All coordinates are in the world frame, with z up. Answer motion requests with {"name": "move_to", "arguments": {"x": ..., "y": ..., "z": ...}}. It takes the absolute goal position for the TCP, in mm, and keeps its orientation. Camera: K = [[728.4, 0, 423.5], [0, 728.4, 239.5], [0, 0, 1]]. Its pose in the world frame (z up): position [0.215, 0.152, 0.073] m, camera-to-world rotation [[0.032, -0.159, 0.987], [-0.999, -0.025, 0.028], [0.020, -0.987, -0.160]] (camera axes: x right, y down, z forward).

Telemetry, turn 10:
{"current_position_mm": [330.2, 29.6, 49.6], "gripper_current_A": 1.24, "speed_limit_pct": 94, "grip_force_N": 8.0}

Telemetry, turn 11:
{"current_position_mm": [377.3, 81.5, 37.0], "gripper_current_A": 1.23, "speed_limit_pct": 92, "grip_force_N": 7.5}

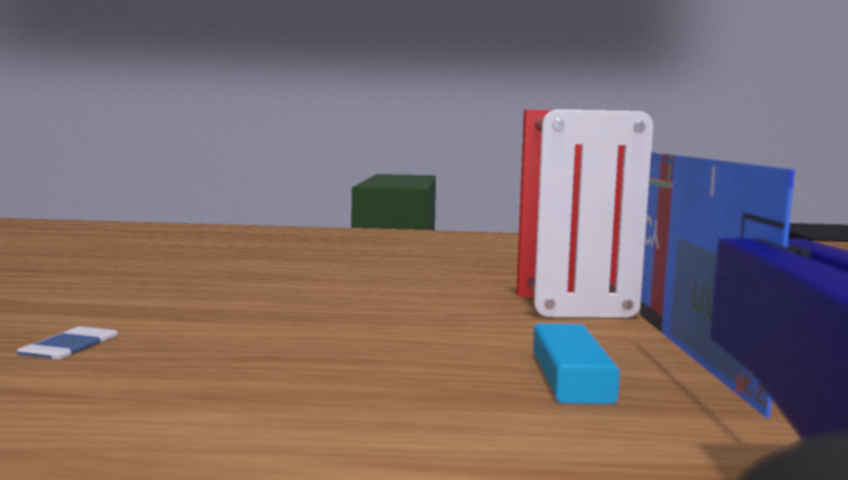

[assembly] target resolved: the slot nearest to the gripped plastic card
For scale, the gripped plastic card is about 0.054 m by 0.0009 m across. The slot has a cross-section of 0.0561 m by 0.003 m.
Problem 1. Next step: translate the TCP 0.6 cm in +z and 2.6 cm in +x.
{"name": "move_to", "arguments": {"x": 403.3, "y": 81.5, "z": 43.0}}

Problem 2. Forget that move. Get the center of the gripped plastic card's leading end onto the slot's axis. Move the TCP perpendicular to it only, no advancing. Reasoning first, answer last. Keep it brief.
Now at [377.3, 81.5, 37.0]
Move by [0.0, -0.4, 0.1]
x: 377.3 + 0.0 = 377.3
y: 81.5 - 0.4 = 81.1
z: 37.0 + 0.1 = 37.1
So: {"name": "move_to", "arguments": {"x": 377.3, "y": 81.1, "z": 37.1}}
